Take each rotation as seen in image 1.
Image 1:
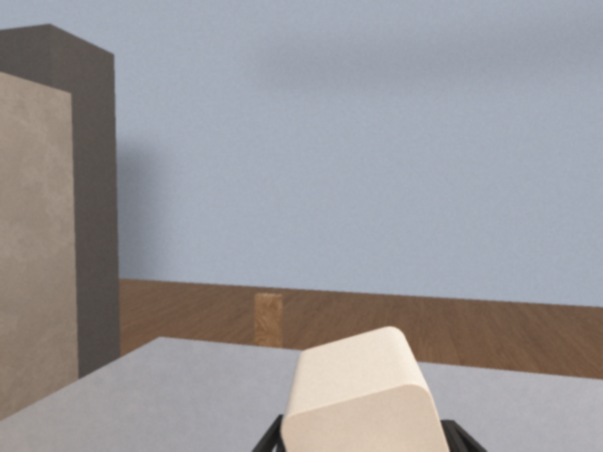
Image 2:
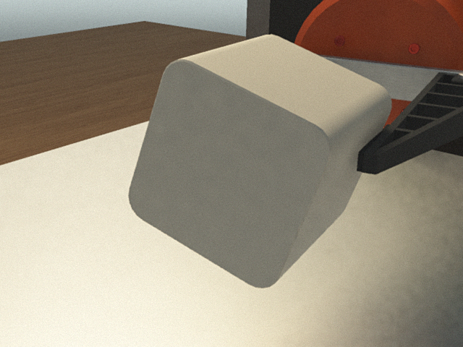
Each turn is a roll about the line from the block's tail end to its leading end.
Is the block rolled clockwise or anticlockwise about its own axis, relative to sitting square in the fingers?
Anticlockwise
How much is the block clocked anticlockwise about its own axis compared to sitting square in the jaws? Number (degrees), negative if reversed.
+18.0
